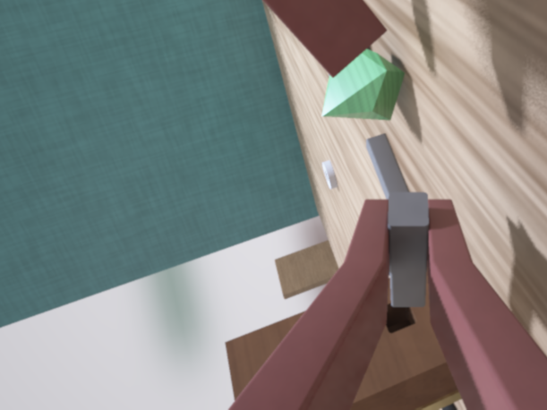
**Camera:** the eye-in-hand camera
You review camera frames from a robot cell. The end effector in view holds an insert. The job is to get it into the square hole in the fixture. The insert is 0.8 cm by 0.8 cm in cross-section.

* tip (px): (408, 290)
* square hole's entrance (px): (398, 315)
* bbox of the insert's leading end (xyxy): [391, 275, 425, 307]
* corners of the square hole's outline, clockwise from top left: (379, 307), (406, 296), (417, 322), (389, 334)
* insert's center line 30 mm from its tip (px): (408, 216)
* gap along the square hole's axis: 2.84 cm
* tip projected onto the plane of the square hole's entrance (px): (413, 347)

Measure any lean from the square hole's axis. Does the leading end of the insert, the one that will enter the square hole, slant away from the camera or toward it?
away

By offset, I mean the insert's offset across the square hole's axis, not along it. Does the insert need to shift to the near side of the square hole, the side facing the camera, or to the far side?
far

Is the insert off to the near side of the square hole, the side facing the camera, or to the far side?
near

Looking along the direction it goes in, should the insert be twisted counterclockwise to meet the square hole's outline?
Yes.

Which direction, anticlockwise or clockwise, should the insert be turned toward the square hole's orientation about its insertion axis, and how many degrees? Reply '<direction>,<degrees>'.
anticlockwise,22

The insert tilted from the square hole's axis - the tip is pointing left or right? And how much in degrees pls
left, 3°

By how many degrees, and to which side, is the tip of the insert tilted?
3° to the left
